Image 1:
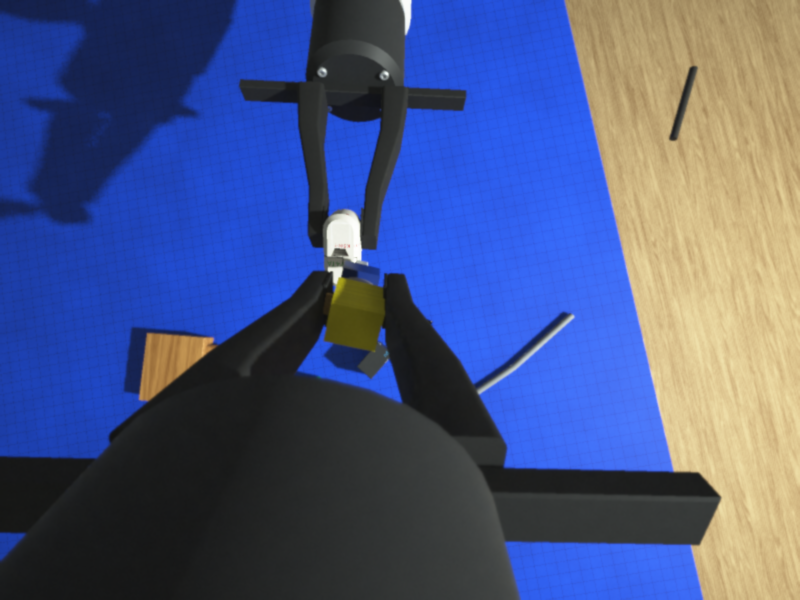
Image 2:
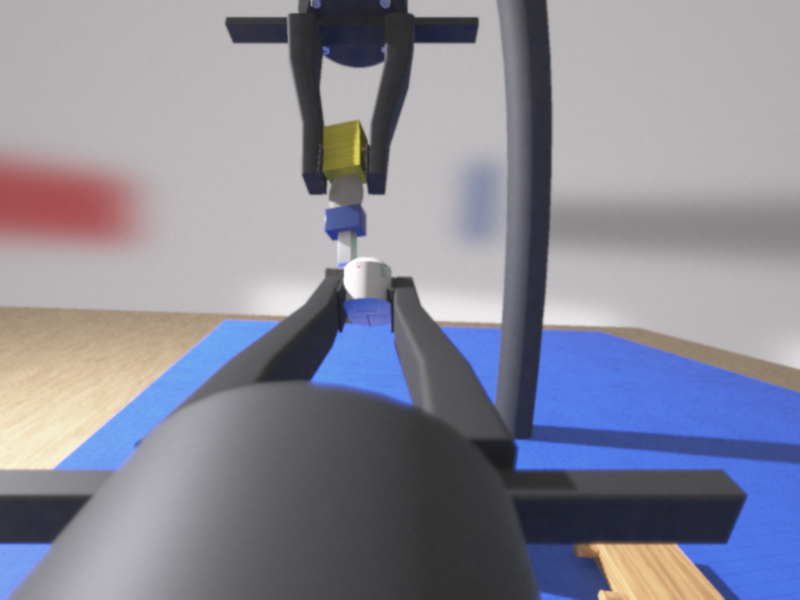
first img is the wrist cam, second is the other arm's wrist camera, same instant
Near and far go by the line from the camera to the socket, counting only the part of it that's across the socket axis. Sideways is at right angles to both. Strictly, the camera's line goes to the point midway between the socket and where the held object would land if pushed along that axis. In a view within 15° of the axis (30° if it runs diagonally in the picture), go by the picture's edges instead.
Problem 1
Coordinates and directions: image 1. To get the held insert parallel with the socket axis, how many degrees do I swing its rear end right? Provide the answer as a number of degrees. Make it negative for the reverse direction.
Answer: -2
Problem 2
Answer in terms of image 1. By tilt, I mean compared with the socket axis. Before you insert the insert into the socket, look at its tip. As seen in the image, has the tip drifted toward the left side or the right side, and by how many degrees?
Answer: The left side, 2 degrees
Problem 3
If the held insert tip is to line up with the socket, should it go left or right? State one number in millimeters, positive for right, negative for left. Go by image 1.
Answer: -11.5
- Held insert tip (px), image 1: (361, 264)
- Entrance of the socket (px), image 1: (339, 252)
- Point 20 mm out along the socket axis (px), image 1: (333, 264)
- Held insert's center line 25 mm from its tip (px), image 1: (359, 282)
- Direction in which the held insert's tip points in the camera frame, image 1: [-0.05, -0.38, 0.92]
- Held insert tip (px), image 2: (345, 264)
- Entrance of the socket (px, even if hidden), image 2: (371, 274)
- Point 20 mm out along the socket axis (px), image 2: (372, 229)
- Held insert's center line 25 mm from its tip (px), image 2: (346, 211)
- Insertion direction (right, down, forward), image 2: [0.00, 0.95, -0.33]
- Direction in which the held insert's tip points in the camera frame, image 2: [0.04, 0.94, -0.33]
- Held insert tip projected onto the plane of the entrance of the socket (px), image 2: (345, 278)
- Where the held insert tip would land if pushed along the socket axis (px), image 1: (362, 260)
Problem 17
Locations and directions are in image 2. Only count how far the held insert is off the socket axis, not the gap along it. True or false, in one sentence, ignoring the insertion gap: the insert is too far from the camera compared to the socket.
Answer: True, it is too far from the camera.
